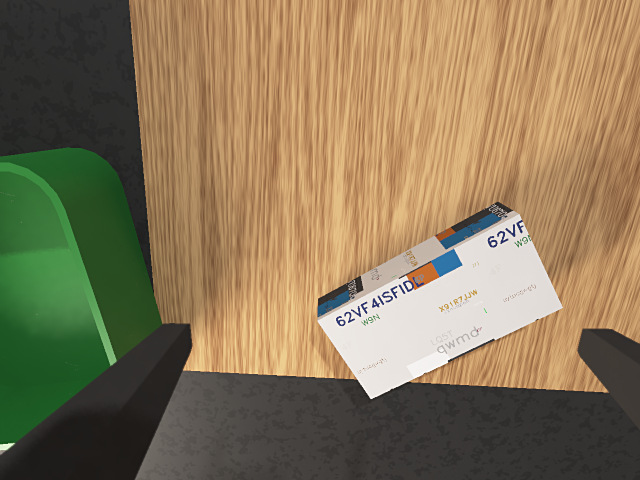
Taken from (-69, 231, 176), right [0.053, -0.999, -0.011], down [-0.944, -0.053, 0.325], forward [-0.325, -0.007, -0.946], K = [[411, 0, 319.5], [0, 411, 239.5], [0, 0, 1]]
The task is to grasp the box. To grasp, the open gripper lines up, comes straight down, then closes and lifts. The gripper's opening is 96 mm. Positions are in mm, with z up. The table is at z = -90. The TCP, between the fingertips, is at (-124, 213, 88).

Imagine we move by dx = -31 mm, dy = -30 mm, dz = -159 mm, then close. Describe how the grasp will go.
A finger hits the box on the way in.
